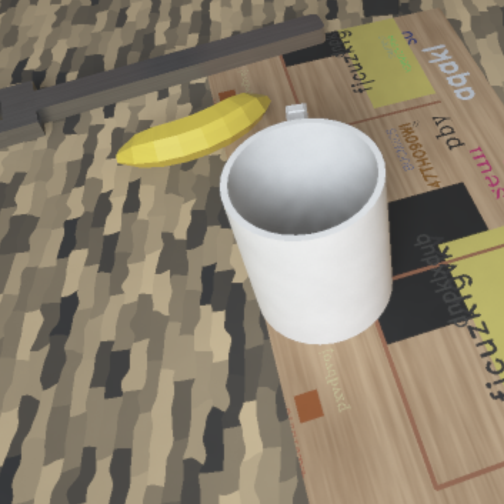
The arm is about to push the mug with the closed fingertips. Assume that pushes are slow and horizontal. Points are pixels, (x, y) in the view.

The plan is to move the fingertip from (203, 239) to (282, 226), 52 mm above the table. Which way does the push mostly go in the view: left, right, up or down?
right

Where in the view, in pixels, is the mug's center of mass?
(315, 233)

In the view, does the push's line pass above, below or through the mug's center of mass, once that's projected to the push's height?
Through it

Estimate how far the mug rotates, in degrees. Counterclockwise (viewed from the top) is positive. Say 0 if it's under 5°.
0
